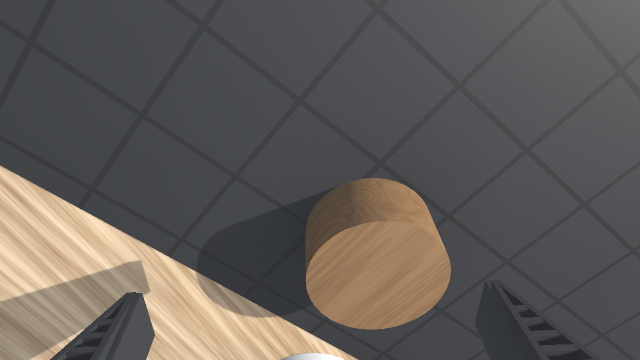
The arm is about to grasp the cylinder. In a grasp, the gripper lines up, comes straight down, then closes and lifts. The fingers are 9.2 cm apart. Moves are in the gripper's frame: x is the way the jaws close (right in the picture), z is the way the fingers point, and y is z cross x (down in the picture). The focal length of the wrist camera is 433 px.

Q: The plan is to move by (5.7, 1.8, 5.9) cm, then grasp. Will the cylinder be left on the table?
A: Yes.

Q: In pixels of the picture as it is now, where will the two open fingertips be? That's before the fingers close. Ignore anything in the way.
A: (339, 228) and (557, 221)
